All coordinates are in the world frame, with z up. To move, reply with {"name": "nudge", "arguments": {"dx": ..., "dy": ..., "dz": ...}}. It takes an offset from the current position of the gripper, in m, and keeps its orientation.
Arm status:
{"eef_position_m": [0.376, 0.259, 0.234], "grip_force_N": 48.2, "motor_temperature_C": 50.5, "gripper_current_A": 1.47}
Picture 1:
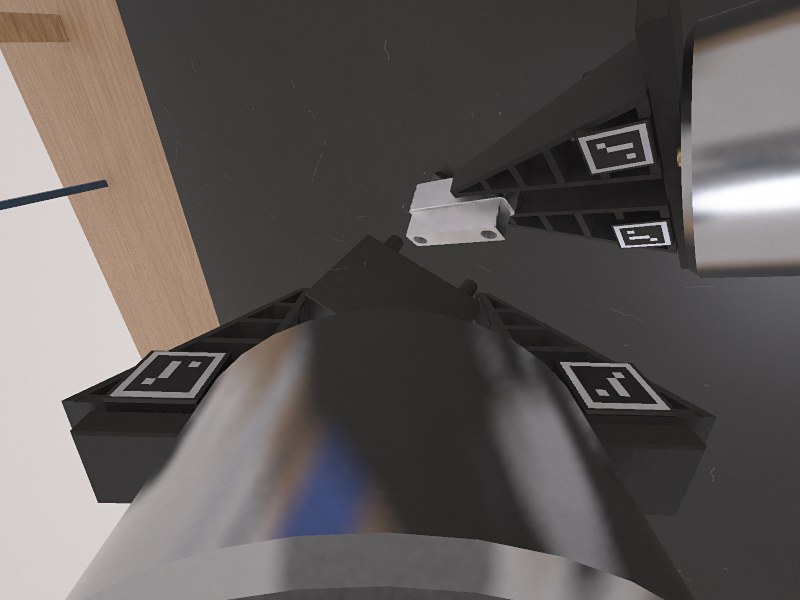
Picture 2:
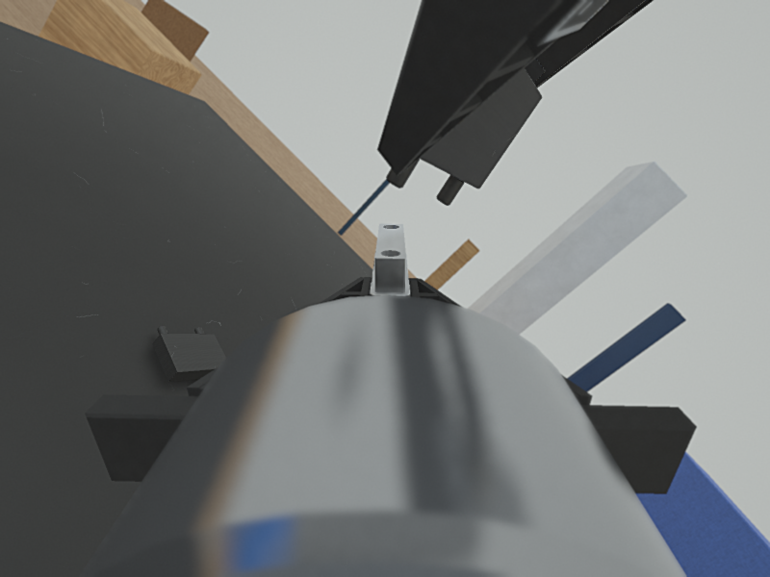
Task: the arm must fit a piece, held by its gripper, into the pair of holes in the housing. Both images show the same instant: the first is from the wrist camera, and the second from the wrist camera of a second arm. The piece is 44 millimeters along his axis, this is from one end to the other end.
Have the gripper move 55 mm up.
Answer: {"name": "nudge", "arguments": {"dx": 0.000, "dy": 0.000, "dz": 0.055}}
